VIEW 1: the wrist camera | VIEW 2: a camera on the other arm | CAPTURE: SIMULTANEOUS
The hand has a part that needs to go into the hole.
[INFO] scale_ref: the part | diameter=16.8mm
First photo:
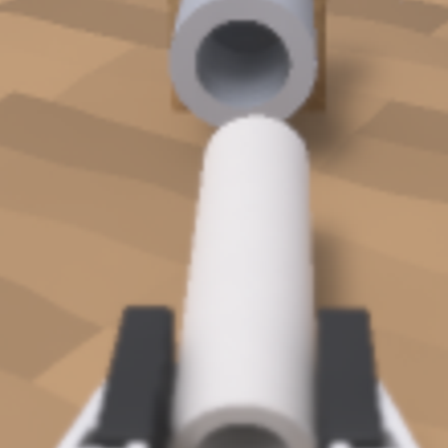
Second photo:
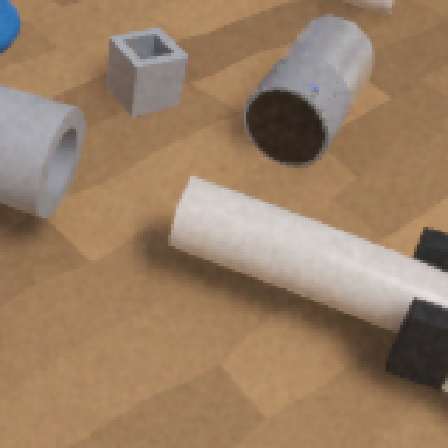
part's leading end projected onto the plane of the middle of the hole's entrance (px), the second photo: [66, 172]
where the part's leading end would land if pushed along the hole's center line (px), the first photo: [259, 90]
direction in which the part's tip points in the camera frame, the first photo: [0.00, -0.40, 0.92]
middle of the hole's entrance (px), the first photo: [242, 64]
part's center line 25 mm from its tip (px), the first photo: [252, 244]
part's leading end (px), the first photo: [256, 163]
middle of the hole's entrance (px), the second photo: [62, 163]
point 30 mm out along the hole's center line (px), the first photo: [236, 137]
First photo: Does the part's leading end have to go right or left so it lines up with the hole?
left
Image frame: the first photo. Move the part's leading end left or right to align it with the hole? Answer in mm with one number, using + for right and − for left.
-3.4
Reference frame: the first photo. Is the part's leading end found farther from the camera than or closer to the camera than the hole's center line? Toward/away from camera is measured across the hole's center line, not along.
farther
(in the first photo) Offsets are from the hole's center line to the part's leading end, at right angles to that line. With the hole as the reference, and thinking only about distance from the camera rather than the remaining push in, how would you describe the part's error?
Further from the camera than the target
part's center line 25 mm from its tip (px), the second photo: [284, 248]
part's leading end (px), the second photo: [181, 211]
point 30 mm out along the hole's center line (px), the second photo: [185, 205]
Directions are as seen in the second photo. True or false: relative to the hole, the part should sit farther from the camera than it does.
False
